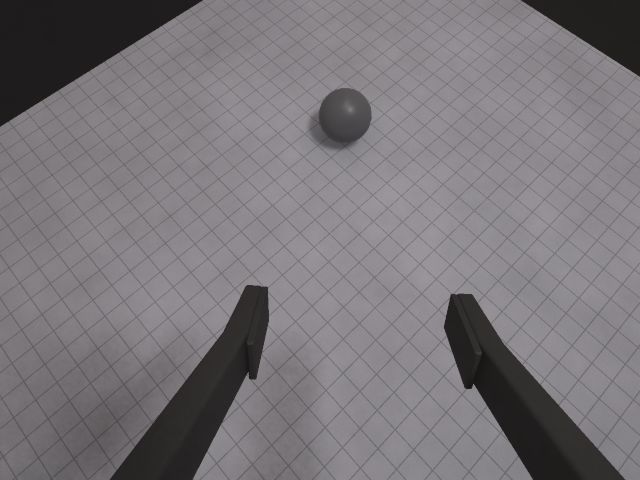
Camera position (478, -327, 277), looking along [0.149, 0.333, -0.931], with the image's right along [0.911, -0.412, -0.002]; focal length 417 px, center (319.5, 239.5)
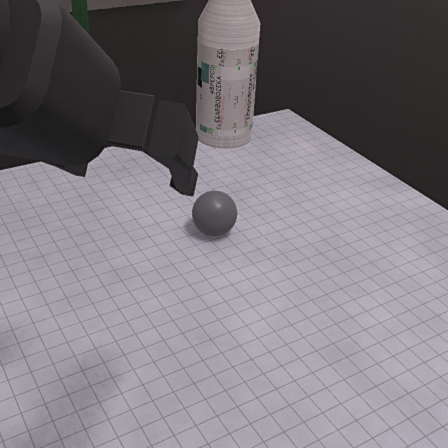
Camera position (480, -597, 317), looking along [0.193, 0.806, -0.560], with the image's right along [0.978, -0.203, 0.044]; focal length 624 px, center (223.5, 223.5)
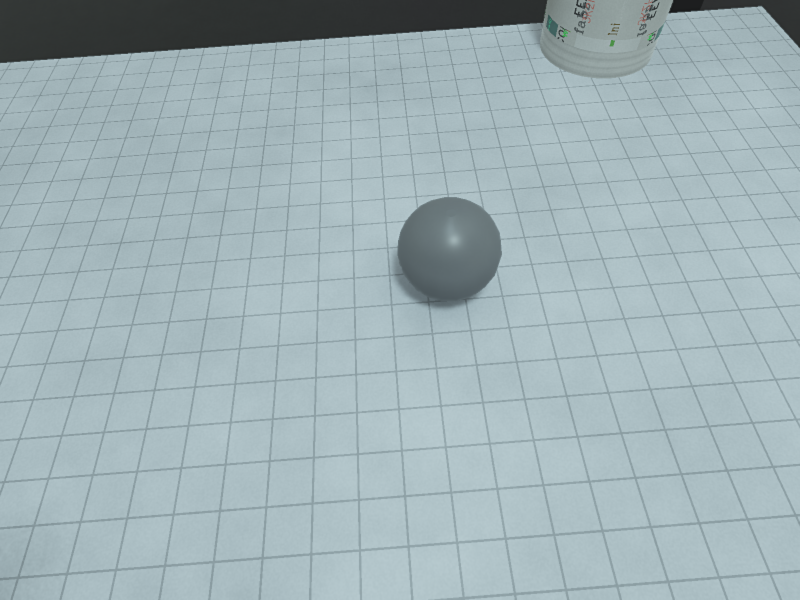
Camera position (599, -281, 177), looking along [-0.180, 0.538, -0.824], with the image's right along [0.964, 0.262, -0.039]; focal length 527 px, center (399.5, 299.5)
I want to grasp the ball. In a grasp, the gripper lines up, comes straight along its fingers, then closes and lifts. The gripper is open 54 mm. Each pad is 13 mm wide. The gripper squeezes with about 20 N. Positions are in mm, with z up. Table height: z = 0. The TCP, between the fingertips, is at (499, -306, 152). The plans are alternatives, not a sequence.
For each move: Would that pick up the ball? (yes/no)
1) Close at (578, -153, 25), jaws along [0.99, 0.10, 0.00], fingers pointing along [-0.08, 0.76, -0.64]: yes
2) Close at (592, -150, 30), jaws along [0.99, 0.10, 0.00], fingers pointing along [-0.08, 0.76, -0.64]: no
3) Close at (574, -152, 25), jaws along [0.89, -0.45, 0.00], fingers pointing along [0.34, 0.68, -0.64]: yes
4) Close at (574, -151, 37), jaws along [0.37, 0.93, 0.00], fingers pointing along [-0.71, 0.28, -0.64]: no
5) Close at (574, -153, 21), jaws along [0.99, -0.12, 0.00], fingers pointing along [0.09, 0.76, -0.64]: yes
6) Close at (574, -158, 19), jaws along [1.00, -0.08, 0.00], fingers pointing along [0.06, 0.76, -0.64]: yes
